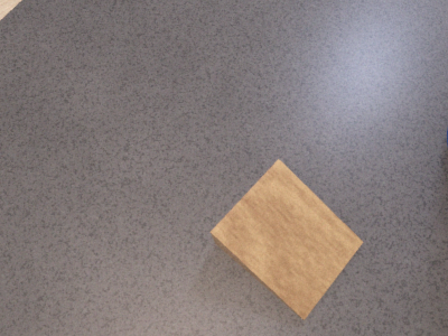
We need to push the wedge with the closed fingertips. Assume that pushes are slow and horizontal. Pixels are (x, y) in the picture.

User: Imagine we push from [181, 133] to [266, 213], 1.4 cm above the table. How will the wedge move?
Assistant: It slides along with almost no turn.
